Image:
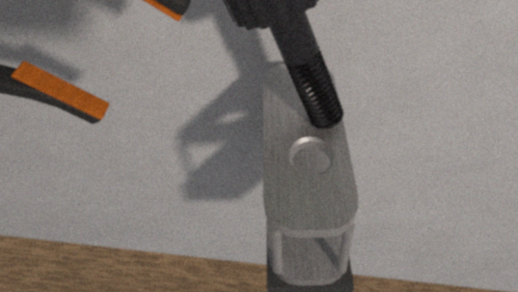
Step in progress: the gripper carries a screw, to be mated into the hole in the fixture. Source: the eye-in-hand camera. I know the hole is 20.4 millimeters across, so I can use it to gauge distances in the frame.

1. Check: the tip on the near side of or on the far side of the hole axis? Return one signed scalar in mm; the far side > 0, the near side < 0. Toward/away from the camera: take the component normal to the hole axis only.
24.1

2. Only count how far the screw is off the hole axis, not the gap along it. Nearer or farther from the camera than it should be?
farther

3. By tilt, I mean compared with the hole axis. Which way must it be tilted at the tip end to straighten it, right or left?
left

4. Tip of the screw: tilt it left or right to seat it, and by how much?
Left by 20°

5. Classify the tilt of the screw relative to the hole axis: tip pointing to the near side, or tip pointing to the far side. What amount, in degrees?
near side, 4°

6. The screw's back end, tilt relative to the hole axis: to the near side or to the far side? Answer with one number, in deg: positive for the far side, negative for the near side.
4

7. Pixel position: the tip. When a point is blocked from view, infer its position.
[327, 117]

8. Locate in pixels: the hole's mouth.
[311, 155]

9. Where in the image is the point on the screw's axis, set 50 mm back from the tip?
[298, 46]

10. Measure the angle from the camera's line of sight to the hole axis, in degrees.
35°

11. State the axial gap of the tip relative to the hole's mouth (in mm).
3.3 mm

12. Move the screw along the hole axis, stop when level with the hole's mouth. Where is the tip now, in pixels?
[326, 120]

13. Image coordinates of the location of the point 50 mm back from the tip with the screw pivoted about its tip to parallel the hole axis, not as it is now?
[332, 48]
